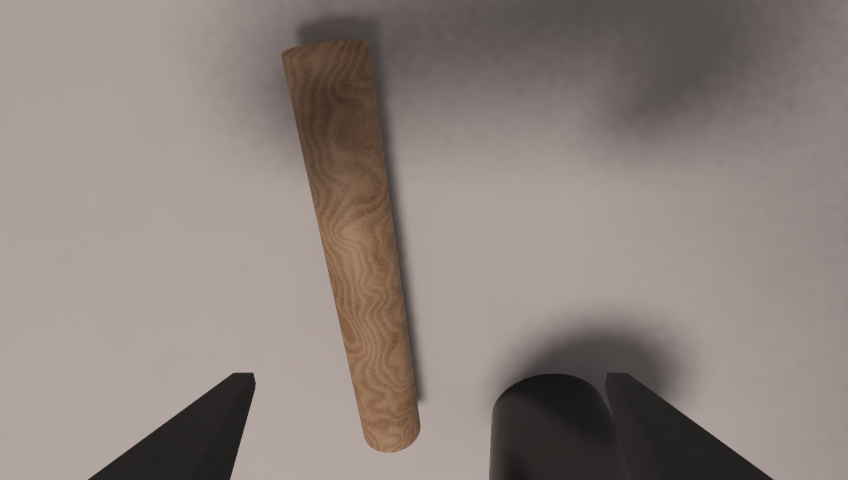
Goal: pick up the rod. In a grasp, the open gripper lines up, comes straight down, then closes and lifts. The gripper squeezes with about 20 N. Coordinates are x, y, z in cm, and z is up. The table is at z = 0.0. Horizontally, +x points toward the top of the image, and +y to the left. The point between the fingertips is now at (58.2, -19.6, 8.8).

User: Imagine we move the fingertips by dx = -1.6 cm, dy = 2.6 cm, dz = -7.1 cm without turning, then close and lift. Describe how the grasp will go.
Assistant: It's held firmly, and lifts cleanly.

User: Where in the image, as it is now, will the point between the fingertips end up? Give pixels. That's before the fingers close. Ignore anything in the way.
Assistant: (362, 275)

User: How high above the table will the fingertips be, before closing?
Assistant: 1.7 cm

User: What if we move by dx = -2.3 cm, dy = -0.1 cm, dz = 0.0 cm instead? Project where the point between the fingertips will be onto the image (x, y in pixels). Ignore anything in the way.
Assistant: (431, 436)

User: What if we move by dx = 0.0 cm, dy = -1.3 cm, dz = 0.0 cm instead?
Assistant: (480, 378)

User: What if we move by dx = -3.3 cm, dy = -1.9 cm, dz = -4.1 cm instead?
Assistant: (480, 361)

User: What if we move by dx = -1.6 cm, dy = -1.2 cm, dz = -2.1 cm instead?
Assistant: (468, 365)

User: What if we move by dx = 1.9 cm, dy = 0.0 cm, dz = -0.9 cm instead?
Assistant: (430, 299)

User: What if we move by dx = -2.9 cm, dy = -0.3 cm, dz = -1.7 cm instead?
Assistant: (438, 405)

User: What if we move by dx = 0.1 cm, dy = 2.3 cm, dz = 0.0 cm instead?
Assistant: (341, 375)
